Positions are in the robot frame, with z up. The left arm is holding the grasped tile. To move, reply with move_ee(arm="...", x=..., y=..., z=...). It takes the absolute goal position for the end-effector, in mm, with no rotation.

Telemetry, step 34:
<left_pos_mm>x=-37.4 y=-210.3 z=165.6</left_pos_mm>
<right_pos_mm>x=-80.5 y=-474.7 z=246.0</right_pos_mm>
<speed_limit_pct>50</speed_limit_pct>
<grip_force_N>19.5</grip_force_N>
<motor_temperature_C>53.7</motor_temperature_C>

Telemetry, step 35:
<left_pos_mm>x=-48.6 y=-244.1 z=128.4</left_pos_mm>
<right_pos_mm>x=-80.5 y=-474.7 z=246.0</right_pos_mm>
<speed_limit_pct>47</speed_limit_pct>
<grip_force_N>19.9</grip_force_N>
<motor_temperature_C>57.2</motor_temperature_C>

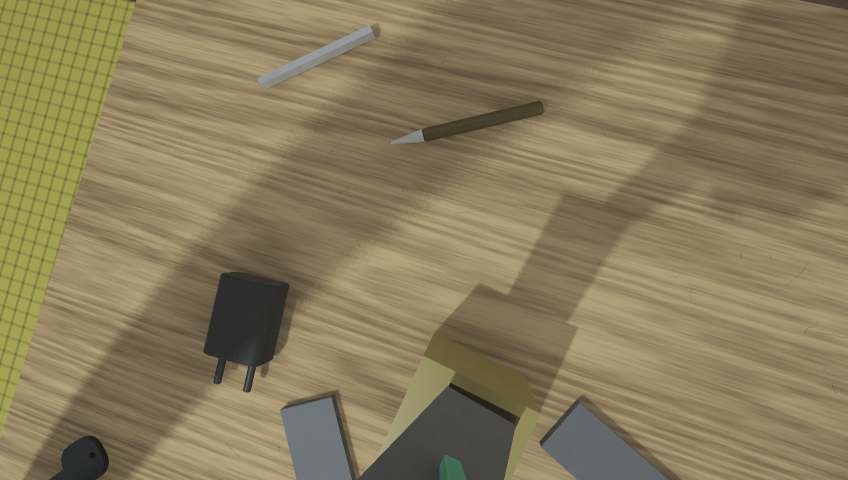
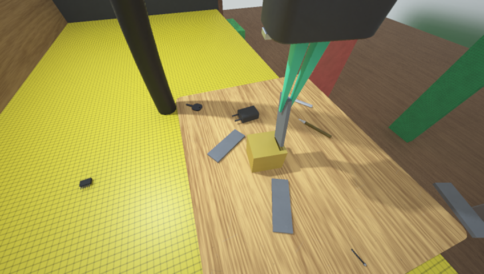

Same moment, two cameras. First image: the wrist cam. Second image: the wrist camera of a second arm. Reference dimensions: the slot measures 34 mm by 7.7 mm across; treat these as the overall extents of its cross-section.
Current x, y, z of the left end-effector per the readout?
x=-48.6 y=-244.1 z=128.4
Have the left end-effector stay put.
move_ee(arm="left", x=-48.6, y=-244.1, z=128.4)
